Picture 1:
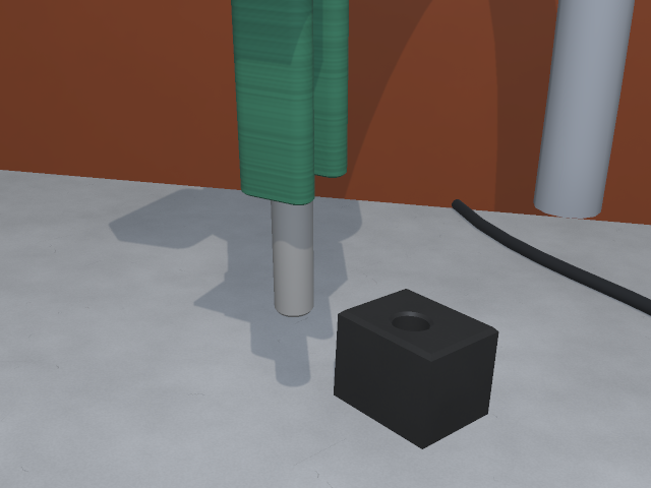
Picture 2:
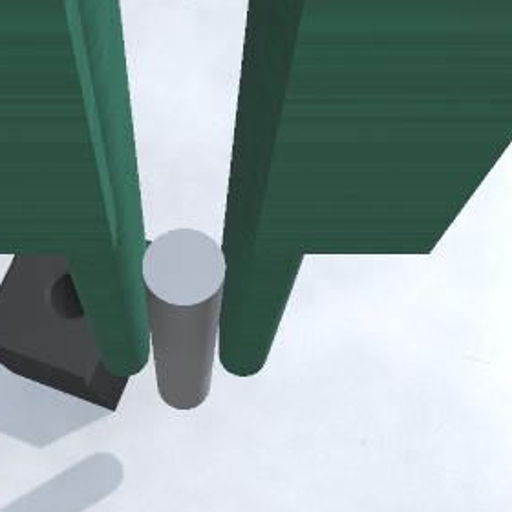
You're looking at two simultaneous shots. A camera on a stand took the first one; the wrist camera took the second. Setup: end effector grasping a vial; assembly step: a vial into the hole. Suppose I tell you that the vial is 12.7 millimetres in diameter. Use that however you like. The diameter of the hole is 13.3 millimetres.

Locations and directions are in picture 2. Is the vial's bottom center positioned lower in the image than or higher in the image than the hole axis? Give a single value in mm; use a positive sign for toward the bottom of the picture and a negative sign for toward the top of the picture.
29

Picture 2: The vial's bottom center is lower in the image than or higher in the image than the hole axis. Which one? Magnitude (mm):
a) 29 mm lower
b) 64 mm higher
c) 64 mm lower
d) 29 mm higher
a
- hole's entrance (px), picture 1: (411, 321)
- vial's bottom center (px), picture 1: (294, 307)
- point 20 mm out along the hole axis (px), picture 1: (415, 267)
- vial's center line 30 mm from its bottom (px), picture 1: (292, 224)
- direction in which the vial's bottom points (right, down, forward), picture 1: [0.00, 0.88, 0.47]
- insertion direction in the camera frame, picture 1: [-0.05, 0.93, 0.35]
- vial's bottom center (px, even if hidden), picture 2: (183, 385)
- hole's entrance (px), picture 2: (72, 293)
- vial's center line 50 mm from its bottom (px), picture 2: (183, 315)
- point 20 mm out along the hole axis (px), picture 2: (50, 265)
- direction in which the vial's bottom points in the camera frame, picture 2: [0.00, 0.30, 0.96]
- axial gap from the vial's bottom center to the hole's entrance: 11 mm
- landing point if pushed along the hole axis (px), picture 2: (189, 394)
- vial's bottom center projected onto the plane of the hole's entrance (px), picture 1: (293, 337)
